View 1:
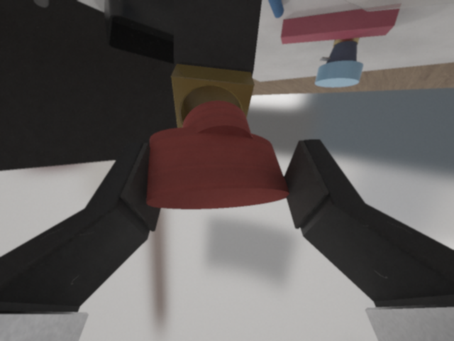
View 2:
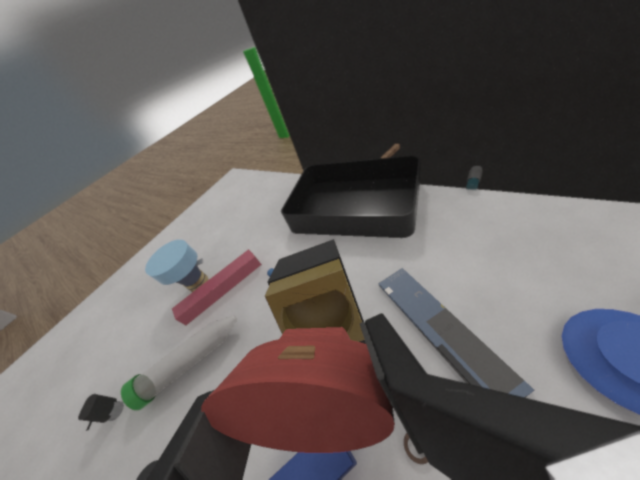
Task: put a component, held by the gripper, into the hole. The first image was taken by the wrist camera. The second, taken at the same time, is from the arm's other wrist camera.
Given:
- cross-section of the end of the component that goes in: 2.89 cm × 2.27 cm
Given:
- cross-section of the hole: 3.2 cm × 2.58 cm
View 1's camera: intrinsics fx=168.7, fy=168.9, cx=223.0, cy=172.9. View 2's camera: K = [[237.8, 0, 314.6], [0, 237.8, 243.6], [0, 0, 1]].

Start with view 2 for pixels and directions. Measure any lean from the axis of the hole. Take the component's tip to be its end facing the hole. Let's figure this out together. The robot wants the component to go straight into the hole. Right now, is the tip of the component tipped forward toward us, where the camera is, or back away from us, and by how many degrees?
Back away from us, 7 degrees.

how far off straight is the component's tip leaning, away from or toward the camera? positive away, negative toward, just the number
+7°

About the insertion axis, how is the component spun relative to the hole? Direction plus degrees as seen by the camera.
CW 12°

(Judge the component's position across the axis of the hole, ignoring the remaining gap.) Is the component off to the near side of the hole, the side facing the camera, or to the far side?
far

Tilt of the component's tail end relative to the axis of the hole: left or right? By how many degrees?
Left, 13 degrees

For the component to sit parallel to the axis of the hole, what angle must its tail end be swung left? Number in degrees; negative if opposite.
-13
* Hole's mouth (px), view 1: [211, 117]
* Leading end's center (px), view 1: [214, 126]
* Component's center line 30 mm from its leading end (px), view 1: [225, 186]
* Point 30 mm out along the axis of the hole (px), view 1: [209, 158]
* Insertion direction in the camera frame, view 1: [-0.01, -0.77, 0.64]
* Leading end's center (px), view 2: [317, 346]
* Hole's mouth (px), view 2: [317, 318]
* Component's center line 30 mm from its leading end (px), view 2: [294, 402]
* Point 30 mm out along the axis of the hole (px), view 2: [317, 365]
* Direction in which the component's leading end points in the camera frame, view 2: [0.22, -0.11, 0.97]
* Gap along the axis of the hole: 13.7 mm
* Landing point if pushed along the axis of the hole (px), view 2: [317, 327]
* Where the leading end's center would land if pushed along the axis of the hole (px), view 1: [215, 110]
